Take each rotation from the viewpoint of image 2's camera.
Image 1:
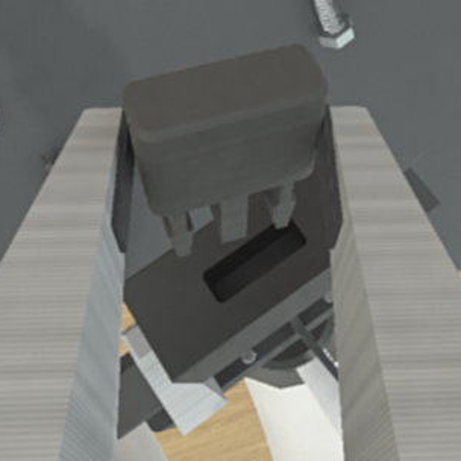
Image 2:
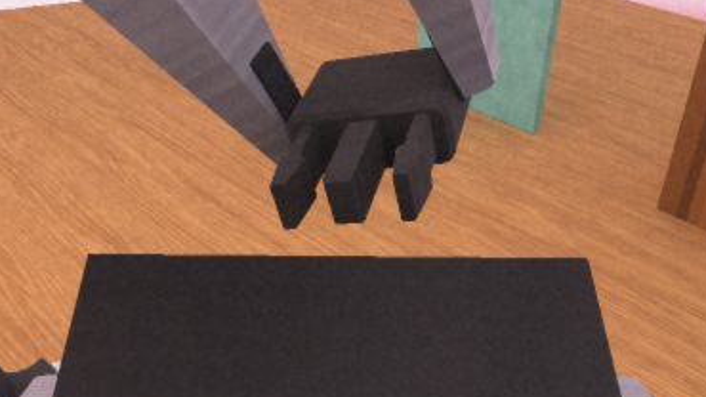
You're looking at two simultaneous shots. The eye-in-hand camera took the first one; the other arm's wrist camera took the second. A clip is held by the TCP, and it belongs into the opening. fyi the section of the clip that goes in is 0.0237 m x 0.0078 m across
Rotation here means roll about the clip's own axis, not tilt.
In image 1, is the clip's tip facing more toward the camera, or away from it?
Away
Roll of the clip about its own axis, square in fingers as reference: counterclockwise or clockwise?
Clockwise
